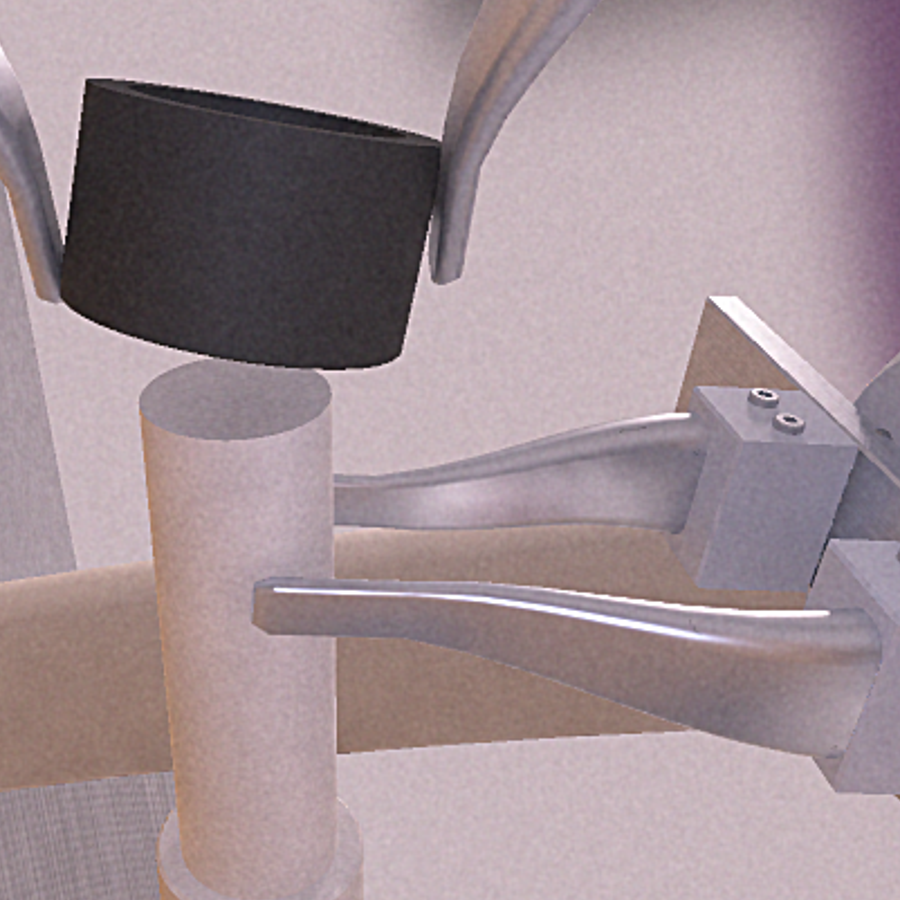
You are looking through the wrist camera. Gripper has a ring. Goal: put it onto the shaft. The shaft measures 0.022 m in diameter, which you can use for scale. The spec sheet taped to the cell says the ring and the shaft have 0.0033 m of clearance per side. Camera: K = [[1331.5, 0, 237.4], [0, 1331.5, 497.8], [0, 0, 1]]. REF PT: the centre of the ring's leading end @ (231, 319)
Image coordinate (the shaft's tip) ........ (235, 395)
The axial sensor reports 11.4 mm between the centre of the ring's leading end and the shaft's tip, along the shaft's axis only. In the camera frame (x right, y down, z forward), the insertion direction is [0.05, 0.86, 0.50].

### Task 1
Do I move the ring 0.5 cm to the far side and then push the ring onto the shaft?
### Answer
No. Swing the ring's tail end 13 deg left and 10 deg to the near side, pivoting on its leading end. Then make that move, and push it straight on.

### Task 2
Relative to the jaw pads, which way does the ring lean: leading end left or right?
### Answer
Left
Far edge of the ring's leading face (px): (223, 286)
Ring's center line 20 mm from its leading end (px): (264, 127)
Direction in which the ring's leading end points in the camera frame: [-0.17, 0.93, 0.33]
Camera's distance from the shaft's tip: 15.2 cm
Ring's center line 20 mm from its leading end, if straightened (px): (221, 131)
